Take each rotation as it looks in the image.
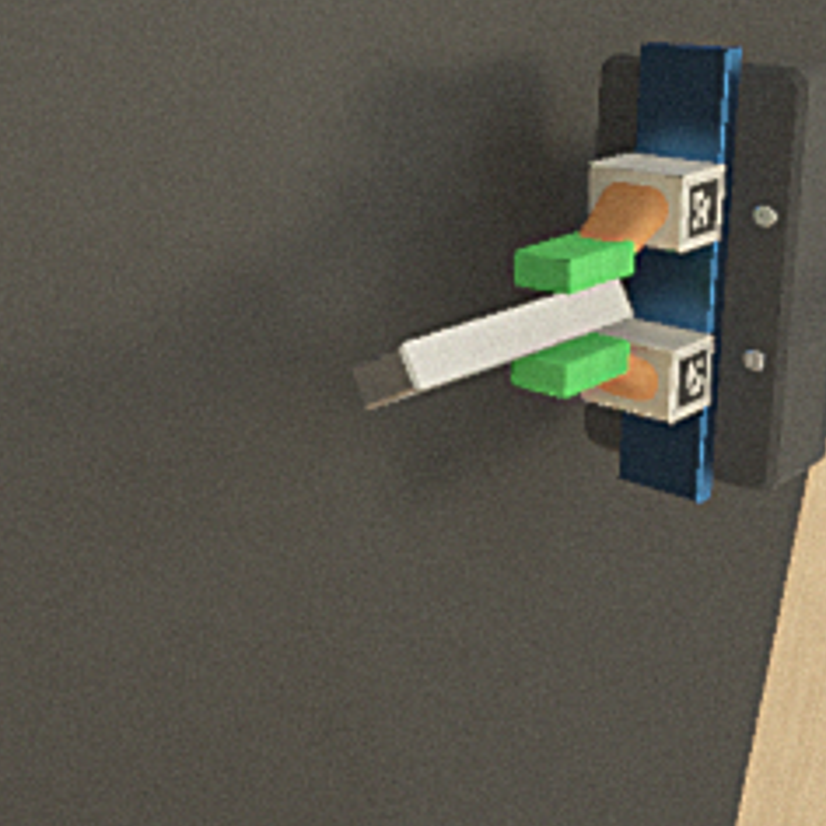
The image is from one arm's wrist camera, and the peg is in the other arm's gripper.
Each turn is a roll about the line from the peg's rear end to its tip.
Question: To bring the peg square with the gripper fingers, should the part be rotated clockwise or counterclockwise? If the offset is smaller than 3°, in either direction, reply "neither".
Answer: clockwise
